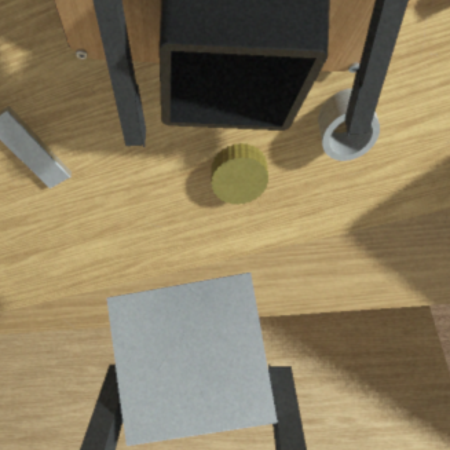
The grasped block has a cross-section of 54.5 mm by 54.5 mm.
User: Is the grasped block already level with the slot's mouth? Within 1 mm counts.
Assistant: no

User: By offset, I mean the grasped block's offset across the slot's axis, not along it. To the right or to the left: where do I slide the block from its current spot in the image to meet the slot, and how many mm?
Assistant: To the right, 18.4 mm

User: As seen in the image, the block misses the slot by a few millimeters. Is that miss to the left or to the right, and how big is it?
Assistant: To the left, 18.4 mm

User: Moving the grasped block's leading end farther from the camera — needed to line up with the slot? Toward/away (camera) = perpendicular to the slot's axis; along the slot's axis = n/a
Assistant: yes

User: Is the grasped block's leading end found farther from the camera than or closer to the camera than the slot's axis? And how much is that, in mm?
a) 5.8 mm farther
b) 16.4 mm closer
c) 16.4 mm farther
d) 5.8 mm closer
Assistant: d

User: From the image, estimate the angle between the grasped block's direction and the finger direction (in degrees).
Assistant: 48 deg

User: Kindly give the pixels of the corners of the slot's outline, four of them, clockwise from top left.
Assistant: x=170, y=50, x=316, y=58, x=282, y=127, x=169, y=122

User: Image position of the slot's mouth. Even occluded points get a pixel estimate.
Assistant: x=233, y=94

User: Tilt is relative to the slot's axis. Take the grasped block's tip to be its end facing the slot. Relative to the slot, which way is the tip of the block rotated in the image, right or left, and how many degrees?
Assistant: Left, 11 degrees

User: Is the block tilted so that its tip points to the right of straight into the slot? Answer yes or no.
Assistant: no

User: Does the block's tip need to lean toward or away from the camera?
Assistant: It needs to lean toward the camera.

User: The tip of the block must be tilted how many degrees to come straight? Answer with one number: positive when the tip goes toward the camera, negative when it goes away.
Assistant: +9°

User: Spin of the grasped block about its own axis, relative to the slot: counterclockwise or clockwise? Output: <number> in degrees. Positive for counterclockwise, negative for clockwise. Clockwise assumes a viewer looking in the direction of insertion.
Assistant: 7

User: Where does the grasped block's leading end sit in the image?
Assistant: x=184, y=303

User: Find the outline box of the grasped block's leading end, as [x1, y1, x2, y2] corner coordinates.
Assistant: [106, 271, 250, 327]
